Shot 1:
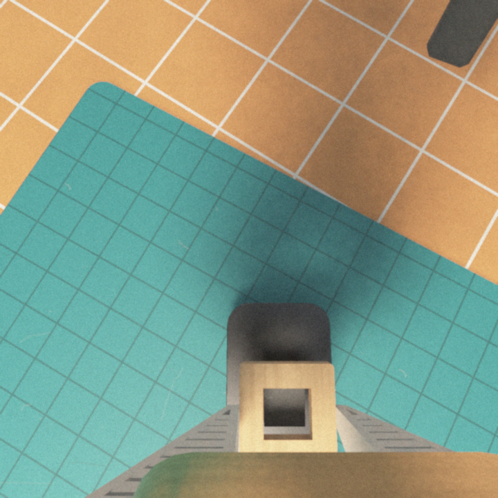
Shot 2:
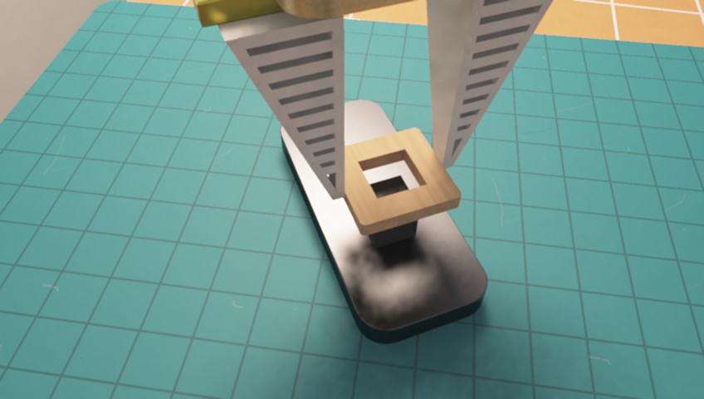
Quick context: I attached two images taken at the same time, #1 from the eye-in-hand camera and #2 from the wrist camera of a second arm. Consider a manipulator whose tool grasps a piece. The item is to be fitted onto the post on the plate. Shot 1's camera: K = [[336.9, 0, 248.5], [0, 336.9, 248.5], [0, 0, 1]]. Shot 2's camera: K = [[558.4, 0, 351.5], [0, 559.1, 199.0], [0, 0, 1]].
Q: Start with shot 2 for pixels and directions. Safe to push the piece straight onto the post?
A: Yes. It's lined up and straight, so slide it straight on.
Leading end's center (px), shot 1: [285, 409]
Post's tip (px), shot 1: [284, 404]
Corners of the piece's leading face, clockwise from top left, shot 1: [239, 361], [330, 361], [333, 459], [239, 459]
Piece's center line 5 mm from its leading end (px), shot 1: [287, 413]
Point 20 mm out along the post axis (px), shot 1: [290, 422]
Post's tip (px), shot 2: [388, 196]
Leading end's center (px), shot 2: [390, 184]
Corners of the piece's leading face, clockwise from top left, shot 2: [325, 162], [415, 138], [460, 207], [361, 237]
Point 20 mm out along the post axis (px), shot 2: [391, 155]
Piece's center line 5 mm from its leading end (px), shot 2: [391, 174]
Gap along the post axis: 7 mm
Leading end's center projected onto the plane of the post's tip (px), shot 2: [389, 197]
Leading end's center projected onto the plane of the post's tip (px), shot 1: [284, 403]
